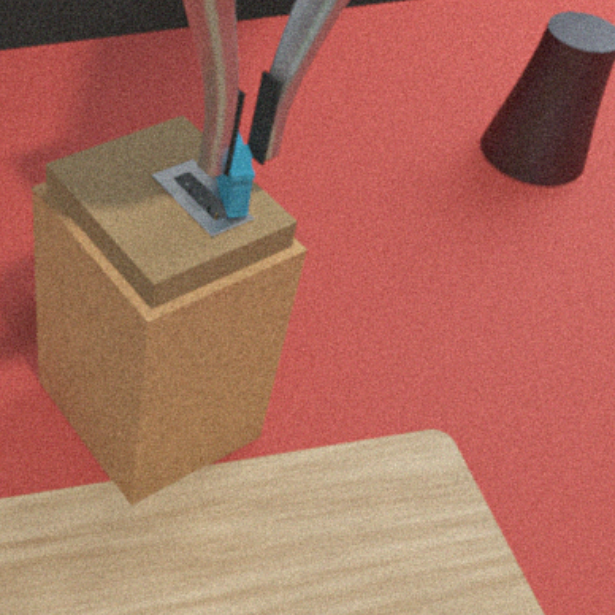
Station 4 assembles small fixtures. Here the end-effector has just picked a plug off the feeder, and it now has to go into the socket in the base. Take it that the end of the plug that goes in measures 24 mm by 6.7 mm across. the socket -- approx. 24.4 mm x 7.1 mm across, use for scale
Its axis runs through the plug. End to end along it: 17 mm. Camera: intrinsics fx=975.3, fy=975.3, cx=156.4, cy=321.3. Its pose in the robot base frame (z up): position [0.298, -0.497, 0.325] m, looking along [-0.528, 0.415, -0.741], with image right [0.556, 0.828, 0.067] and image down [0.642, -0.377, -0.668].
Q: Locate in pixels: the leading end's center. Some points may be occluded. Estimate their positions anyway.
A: (230, 194)
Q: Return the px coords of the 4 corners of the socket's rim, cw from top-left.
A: (172, 177), (189, 171), (233, 213), (215, 221)
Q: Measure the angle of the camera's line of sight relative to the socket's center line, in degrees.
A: 50°
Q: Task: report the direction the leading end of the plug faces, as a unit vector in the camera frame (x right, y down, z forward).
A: [-0.03, 0.71, 0.71]
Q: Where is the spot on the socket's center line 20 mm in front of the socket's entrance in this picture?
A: (208, 146)
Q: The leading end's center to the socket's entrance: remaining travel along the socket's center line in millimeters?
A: 0.9 mm
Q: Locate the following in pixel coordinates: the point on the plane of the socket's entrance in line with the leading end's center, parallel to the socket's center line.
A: (230, 196)
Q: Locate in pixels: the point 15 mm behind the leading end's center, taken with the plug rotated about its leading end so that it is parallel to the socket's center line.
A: (236, 157)
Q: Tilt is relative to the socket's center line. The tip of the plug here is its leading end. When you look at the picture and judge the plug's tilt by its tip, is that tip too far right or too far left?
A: The tip is too far right.
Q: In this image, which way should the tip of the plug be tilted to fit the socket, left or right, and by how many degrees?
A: Left, 2 degrees
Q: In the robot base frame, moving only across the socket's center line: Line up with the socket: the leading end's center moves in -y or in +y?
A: -y
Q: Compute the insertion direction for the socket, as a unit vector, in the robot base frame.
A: [0.00, 0.00, -1.00]
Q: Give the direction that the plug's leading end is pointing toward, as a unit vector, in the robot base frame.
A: [0.06, 0.00, -1.00]
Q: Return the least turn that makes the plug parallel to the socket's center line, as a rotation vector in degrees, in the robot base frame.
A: [0, 4, 0]
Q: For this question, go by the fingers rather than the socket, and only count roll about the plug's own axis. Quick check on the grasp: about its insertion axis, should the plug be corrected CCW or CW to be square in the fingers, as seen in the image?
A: CCW
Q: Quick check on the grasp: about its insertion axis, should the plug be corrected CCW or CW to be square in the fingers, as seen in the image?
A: CCW
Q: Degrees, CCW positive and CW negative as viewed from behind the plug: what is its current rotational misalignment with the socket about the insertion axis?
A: -26°
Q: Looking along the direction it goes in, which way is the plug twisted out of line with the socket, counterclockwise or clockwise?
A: It's twisted 26° clockwise out of line.
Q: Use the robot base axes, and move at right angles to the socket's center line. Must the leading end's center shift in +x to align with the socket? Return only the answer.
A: no
